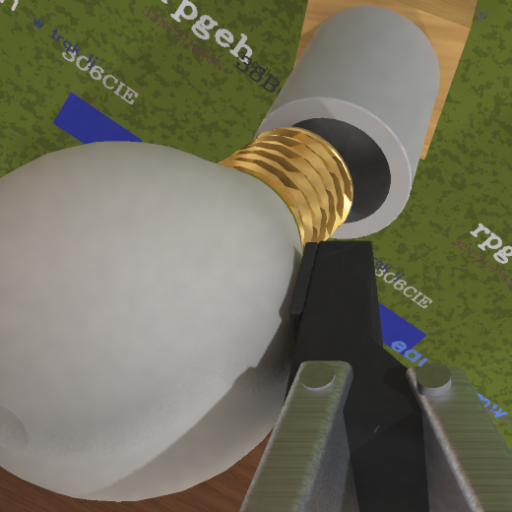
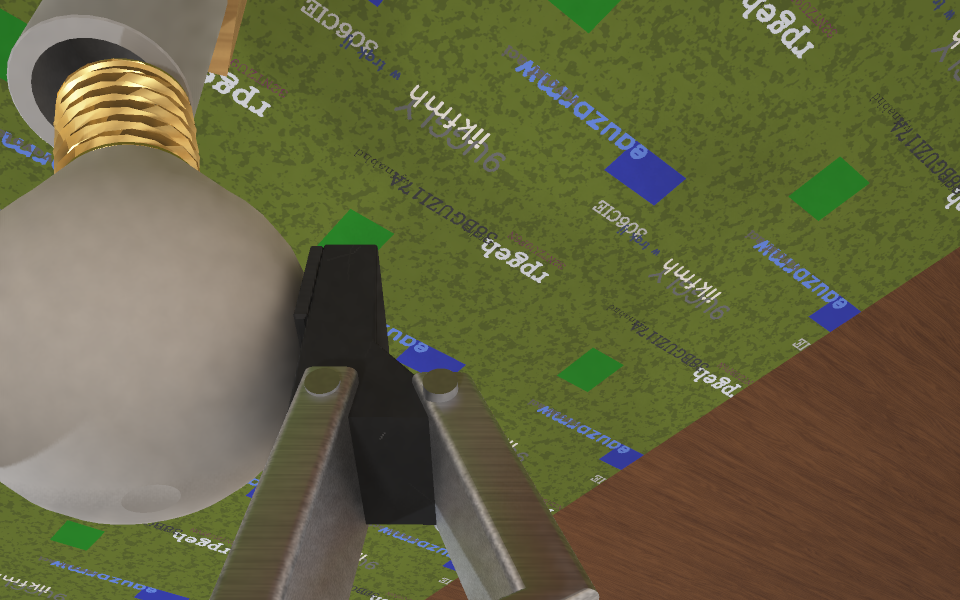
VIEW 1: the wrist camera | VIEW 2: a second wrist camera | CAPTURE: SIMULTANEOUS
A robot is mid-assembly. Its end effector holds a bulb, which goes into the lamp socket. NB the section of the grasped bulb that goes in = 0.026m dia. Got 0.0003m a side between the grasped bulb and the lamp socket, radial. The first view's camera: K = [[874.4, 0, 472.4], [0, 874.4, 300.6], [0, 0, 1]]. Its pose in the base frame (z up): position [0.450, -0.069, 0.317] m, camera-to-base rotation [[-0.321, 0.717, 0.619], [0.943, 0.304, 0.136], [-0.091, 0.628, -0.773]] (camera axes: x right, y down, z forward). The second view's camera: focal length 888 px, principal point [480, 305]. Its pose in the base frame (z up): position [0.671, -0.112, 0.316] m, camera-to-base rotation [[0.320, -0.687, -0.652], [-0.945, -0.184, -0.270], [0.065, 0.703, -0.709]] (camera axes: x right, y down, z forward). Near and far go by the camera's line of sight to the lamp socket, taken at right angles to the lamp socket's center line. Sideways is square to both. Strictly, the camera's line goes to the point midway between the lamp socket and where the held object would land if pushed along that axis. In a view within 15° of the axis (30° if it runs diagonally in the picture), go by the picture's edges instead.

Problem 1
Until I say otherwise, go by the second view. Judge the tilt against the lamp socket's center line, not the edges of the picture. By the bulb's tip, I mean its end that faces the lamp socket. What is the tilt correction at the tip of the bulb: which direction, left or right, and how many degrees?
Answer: Right, 15°

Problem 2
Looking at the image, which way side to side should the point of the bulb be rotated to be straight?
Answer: Right
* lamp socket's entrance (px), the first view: [330, 173]
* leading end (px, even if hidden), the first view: [301, 181]
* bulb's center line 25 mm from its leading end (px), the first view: [241, 230]
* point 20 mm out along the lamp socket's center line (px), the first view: [309, 224]
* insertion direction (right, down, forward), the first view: [0.09, -0.63, 0.77]
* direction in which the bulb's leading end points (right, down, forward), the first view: [0.30, -0.49, 0.82]
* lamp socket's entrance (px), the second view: [102, 98]
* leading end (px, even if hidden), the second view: [125, 108]
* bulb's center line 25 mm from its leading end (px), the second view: [131, 195]
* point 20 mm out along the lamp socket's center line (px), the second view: [76, 155]
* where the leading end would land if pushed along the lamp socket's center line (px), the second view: [129, 97]
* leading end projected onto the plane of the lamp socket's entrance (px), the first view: [306, 171]

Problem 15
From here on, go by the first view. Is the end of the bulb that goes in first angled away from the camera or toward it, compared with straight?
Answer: away

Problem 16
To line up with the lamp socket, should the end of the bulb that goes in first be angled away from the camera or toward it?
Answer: toward
